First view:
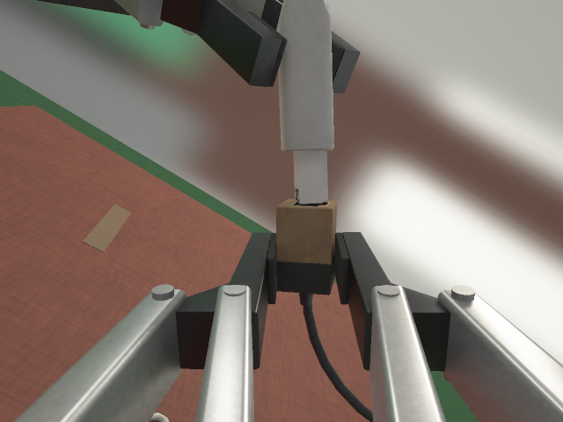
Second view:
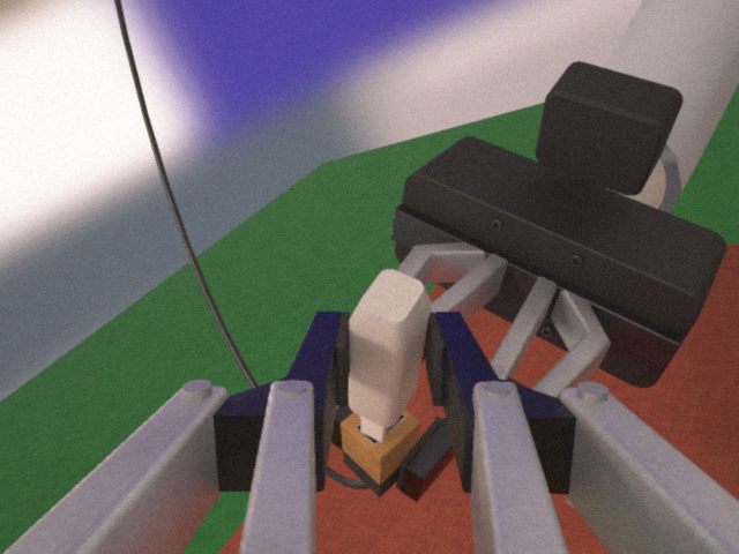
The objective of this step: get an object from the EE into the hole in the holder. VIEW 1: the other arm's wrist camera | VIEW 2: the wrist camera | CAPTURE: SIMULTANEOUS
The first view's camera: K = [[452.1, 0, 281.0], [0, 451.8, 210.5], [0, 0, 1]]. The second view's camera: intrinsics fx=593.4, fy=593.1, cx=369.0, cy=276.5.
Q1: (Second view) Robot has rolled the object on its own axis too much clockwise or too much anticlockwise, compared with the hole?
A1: anticlockwise
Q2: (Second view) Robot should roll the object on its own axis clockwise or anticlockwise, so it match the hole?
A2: clockwise
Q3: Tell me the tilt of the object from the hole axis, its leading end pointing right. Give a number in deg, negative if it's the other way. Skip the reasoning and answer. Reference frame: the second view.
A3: -2
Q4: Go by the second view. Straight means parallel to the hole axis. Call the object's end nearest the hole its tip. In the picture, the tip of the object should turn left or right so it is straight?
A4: right
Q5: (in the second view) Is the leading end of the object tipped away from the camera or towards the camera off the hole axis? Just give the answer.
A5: Away
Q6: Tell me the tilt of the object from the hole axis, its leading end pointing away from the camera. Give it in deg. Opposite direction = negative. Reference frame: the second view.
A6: 2
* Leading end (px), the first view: [308, 201]
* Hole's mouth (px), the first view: [308, 203]
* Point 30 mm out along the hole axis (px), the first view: [310, 99]
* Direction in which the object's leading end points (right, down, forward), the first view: [0.04, 0.99, 0.14]
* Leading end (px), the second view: [380, 421]
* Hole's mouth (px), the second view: [380, 421]
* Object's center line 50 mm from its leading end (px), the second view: [390, 313]
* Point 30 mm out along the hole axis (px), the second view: [381, 360]
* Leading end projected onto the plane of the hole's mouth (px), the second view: [380, 421]
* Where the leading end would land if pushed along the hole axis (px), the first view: [308, 203]
